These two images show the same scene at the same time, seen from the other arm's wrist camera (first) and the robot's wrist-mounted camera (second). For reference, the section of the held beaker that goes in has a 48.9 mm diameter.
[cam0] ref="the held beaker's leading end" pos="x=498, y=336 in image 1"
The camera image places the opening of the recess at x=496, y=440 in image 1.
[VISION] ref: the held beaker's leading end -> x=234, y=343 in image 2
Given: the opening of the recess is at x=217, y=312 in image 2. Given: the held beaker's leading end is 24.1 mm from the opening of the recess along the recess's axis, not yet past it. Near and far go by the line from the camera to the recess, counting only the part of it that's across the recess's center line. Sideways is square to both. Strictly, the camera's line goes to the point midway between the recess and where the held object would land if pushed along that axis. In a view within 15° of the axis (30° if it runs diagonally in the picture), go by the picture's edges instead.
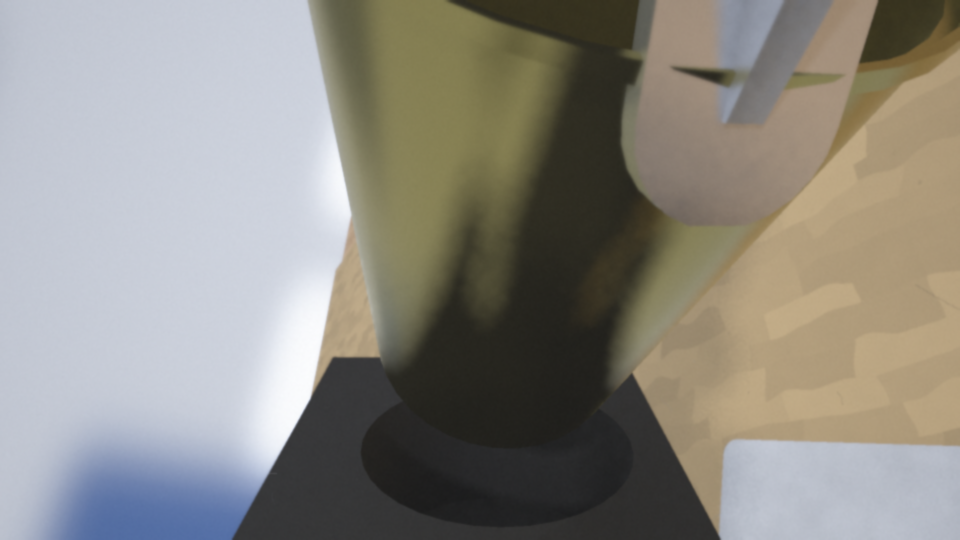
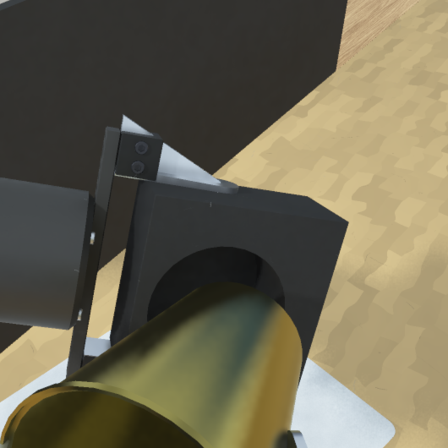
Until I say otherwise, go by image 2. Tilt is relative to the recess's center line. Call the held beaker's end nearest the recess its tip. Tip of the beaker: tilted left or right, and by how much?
Right by 30.9°
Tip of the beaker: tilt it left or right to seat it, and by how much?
Left by 30.9°
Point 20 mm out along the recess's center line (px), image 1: x=498, y=354
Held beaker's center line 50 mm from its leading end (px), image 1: x=551, y=146
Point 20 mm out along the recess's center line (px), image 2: x=231, y=337
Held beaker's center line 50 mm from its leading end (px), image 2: x=180, y=426
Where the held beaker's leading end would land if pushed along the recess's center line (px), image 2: x=216, y=312
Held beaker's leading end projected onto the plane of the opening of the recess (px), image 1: x=496, y=441
